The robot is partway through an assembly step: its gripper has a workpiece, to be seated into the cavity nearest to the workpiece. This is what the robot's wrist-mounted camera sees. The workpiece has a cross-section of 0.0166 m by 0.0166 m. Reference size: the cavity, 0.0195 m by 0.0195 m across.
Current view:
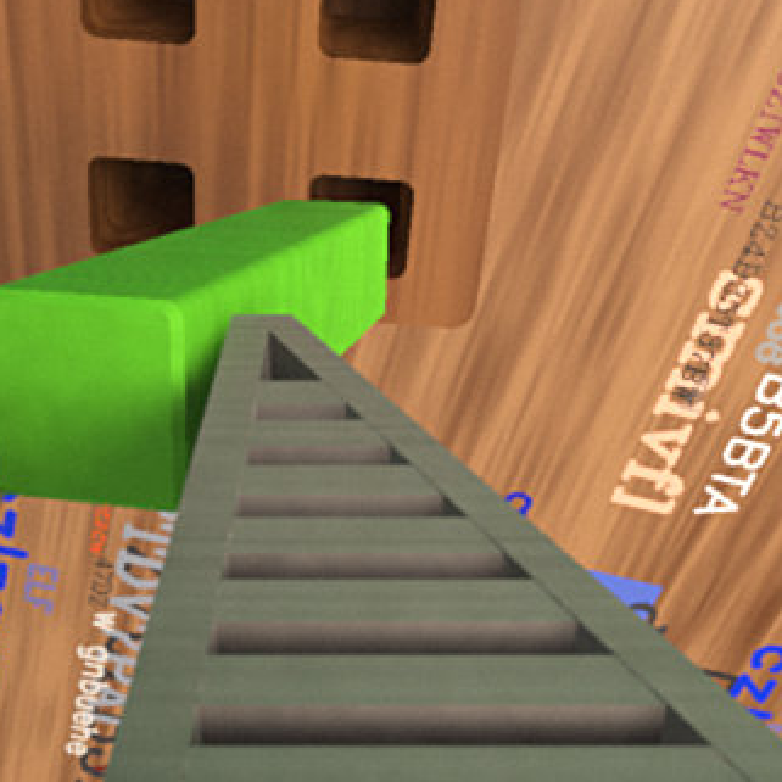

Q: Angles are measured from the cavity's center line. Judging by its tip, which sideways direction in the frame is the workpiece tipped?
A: Right

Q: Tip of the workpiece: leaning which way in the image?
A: Right

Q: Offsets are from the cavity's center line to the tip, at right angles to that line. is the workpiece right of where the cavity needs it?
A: no

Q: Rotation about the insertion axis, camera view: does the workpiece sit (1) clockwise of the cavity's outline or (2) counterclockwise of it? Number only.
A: 2

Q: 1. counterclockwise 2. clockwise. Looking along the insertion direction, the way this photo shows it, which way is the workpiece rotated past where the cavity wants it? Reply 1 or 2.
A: 1

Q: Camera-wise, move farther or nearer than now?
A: Farther

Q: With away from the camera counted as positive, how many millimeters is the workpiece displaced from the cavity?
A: -10.7 mm

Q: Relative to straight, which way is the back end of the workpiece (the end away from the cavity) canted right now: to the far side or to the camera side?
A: Camera side

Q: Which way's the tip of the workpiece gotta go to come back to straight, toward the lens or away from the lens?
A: Toward

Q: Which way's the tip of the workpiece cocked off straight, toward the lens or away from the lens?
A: Away
